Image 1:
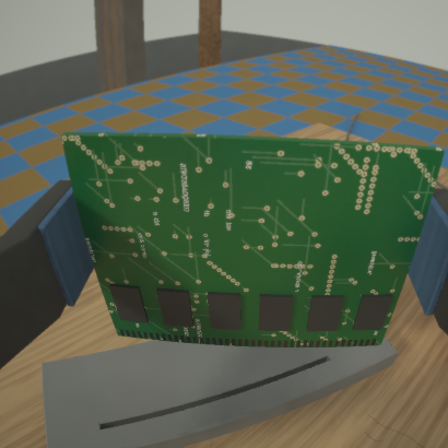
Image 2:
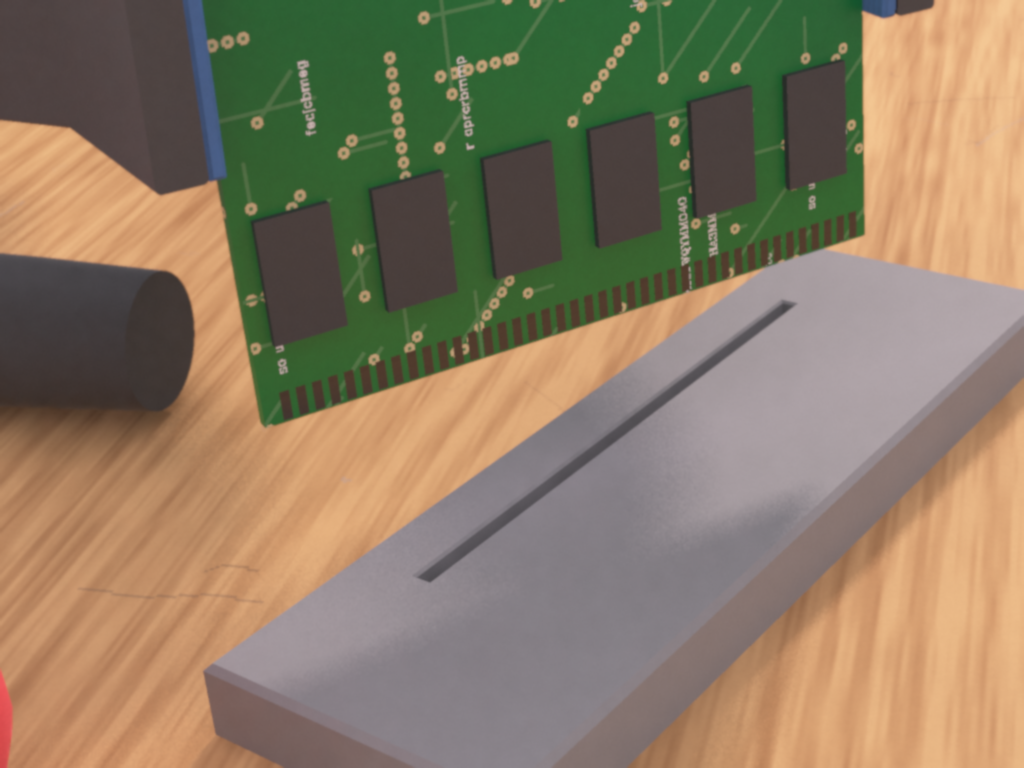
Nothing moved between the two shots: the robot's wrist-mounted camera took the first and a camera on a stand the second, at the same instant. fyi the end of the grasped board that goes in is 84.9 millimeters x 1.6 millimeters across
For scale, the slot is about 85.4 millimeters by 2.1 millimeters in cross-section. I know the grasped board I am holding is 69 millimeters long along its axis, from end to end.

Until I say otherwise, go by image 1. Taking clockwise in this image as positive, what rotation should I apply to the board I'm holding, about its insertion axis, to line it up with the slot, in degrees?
-24°
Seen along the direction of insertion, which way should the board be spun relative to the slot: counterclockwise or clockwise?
It should be spun counterclockwise.
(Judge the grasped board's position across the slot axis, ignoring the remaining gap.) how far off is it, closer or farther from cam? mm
farther, 6.5 mm
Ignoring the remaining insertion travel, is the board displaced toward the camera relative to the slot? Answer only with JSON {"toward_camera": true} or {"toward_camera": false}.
{"toward_camera": false}
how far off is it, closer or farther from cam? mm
farther, 6.5 mm
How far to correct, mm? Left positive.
10.7 mm
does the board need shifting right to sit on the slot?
no
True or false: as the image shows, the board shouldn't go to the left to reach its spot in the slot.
False
